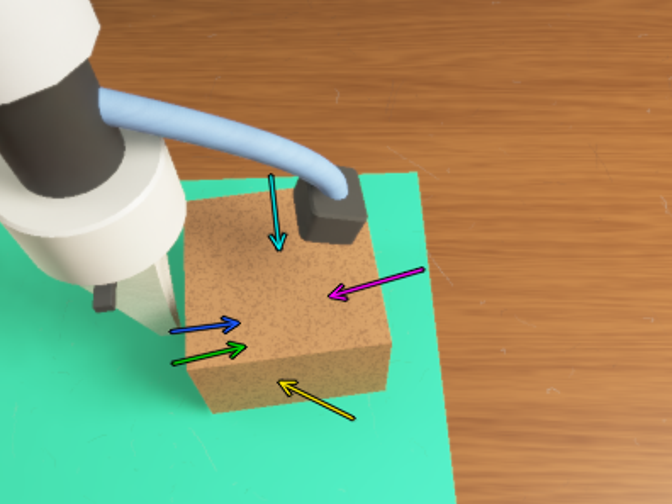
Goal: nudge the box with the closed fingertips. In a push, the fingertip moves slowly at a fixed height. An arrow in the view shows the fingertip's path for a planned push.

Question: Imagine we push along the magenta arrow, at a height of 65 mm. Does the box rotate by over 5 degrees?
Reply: Yes.
